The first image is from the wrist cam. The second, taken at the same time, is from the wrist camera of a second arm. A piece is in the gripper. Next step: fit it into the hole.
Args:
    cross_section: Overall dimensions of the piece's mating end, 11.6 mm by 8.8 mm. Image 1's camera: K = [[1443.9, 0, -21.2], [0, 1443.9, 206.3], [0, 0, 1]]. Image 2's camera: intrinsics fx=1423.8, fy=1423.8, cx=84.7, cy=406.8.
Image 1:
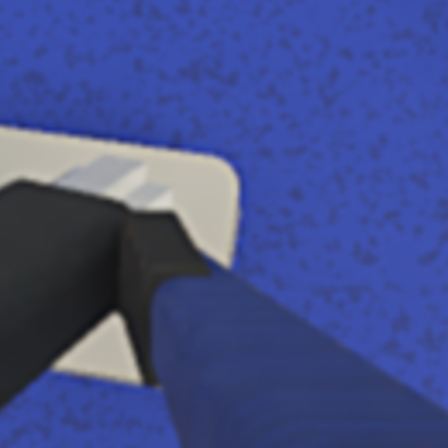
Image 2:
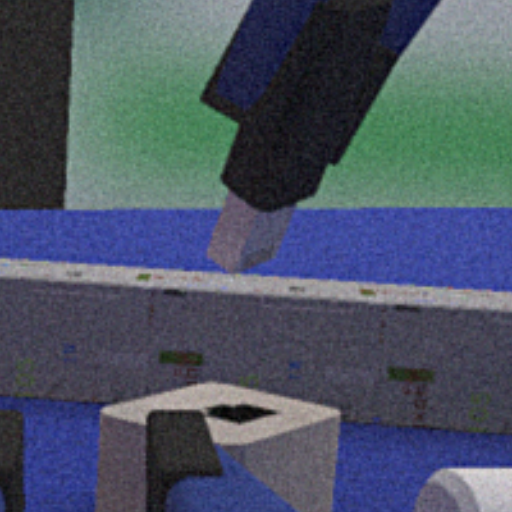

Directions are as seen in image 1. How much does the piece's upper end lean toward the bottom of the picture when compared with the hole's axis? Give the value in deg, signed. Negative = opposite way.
23.4
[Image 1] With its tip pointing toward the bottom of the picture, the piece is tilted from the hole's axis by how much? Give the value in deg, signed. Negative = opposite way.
-23.4
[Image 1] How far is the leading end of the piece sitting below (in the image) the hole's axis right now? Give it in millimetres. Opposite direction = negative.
-5.2
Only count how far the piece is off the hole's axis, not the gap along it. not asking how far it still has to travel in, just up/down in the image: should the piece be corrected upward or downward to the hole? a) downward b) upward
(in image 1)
a
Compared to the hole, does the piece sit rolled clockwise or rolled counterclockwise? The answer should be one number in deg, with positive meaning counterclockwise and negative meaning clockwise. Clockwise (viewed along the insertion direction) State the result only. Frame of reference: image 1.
-3.0
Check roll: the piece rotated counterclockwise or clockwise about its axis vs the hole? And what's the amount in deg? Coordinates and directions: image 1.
clockwise, 3.0 deg
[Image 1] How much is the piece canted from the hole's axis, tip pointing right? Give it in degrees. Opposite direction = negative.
17.6
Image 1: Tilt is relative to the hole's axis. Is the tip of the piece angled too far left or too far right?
Too far right
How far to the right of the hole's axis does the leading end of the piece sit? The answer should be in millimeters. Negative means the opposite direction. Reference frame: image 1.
6.2
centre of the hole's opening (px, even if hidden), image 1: (91, 279)
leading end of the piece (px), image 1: (121, 204)
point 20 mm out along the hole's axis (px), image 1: (73, 259)
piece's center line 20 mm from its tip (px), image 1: (47, 255)
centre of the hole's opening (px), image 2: (241, 413)
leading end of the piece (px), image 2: (240, 256)
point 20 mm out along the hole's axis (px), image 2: (250, 300)
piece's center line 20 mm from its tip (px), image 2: (277, 162)
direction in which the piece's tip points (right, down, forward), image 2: [-0.23, 0.72, 0.66]
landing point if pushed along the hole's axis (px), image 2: (229, 402)
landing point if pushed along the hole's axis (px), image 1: (139, 238)
